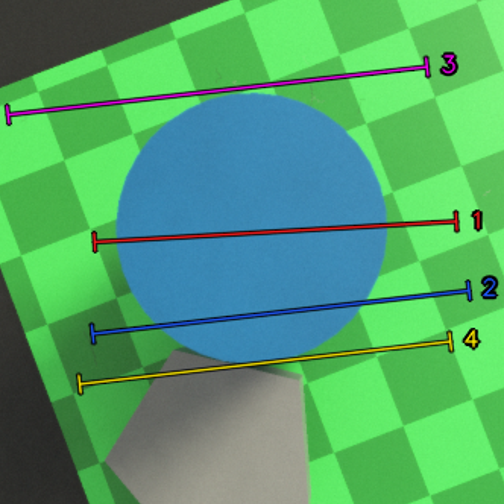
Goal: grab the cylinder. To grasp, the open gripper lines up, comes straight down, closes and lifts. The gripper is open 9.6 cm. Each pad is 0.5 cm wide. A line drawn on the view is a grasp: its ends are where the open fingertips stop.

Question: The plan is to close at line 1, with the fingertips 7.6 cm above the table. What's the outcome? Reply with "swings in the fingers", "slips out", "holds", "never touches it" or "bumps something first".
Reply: holds
